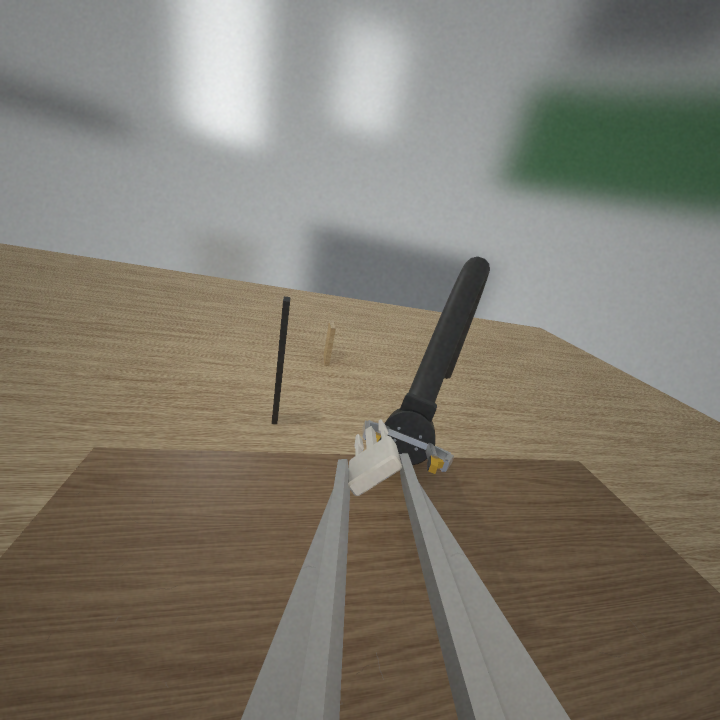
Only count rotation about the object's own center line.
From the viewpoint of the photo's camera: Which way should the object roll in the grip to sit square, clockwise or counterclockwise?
Clockwise
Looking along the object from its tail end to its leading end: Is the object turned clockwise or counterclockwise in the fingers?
Counterclockwise
